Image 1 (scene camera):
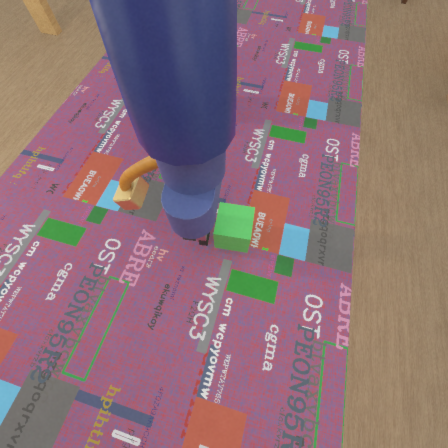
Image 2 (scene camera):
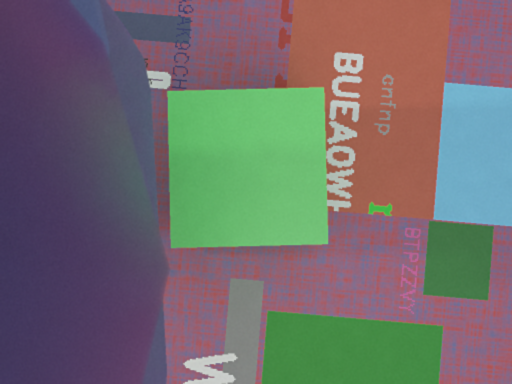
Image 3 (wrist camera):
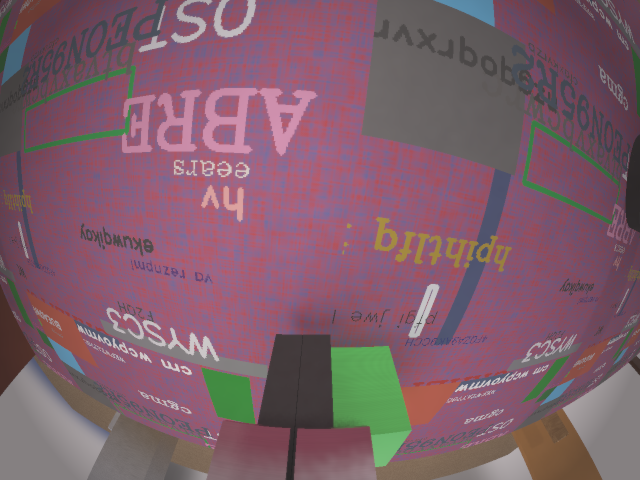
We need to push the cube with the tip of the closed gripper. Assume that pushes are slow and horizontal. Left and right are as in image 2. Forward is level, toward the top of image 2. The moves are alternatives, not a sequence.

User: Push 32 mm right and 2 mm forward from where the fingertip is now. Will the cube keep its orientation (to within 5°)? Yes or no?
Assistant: No

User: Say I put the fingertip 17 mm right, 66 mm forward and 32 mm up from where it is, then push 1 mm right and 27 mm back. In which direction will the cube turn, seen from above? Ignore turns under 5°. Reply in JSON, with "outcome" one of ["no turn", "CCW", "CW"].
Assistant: {"outcome": "CCW"}

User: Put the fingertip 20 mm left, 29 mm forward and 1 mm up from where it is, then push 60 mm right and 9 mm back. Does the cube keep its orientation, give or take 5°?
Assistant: Yes

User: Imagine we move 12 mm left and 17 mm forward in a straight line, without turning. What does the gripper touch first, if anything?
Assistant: Nothing

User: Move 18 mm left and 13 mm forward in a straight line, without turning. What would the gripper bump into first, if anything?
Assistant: Nothing

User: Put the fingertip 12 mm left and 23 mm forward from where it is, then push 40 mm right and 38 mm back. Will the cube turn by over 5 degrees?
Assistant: Yes.

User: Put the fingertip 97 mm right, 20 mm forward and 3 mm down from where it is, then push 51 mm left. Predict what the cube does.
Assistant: It slides along with almost no turn.

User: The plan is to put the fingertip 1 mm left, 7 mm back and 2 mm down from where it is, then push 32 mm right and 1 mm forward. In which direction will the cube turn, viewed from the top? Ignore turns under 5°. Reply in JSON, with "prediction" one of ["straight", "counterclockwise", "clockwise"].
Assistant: {"prediction": "counterclockwise"}
